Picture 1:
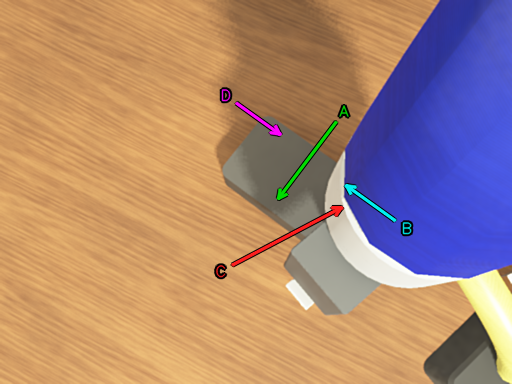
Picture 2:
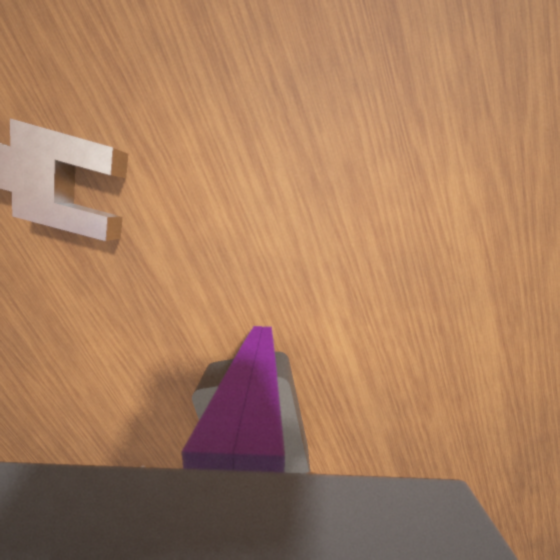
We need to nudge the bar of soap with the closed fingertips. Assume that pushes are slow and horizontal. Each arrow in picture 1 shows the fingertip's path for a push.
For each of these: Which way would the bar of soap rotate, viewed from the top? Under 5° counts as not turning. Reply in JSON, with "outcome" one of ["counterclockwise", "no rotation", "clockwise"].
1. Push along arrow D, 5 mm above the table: {"outcome": "clockwise"}
